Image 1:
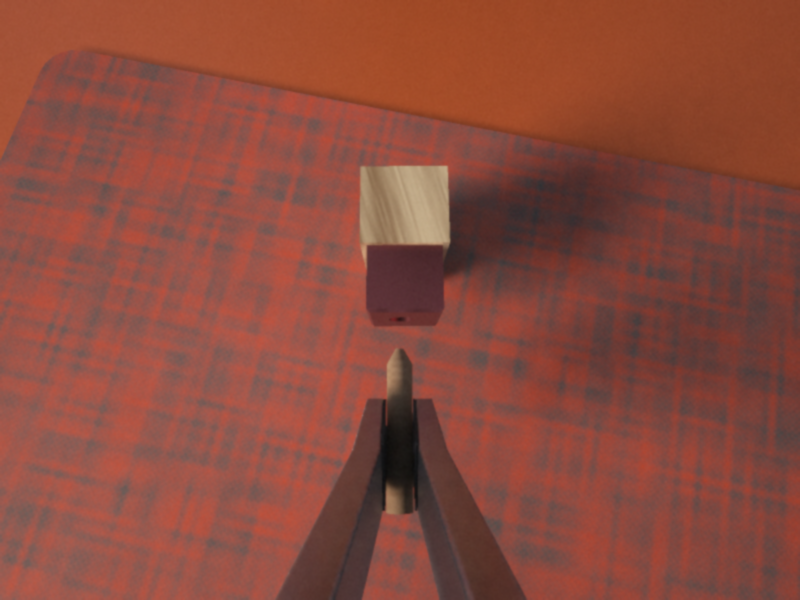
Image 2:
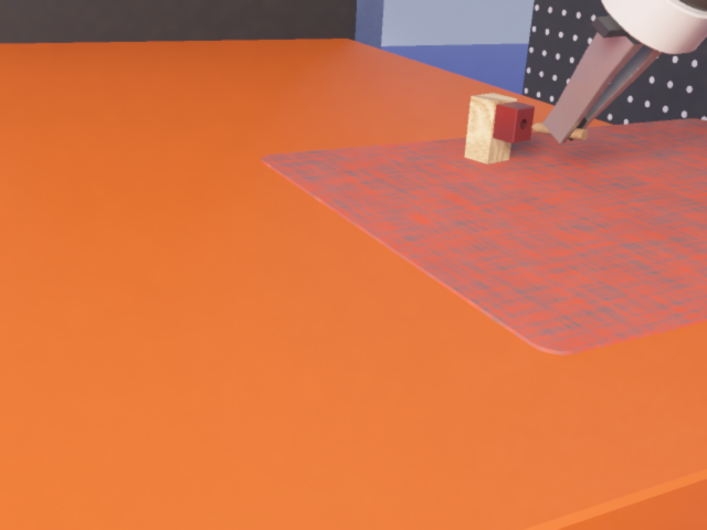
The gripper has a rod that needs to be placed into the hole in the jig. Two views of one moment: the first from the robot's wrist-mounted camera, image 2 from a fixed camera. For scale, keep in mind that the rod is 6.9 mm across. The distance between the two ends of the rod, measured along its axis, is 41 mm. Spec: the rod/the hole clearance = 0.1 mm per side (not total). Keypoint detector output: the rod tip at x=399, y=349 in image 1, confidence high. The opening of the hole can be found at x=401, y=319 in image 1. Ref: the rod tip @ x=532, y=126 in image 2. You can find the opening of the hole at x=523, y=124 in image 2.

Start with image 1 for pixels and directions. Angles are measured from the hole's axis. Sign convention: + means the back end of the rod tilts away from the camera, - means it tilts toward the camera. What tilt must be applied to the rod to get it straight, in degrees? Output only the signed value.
+4.8

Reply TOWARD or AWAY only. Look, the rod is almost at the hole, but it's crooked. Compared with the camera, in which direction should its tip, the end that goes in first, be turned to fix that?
TOWARD

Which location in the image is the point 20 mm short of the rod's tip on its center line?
x=399, y=423

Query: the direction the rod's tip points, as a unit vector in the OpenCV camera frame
[0.00, -0.95, 0.30]

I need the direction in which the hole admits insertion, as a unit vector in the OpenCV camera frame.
[-0.01, -0.98, 0.22]

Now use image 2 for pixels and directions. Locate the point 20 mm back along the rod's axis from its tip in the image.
x=557, y=130

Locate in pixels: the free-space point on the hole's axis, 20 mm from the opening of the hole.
x=547, y=130

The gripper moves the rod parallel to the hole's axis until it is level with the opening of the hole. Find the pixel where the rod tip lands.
x=523, y=124

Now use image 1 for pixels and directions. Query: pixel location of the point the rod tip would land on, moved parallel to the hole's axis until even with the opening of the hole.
x=399, y=319

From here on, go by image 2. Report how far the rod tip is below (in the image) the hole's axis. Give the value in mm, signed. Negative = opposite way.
0.2
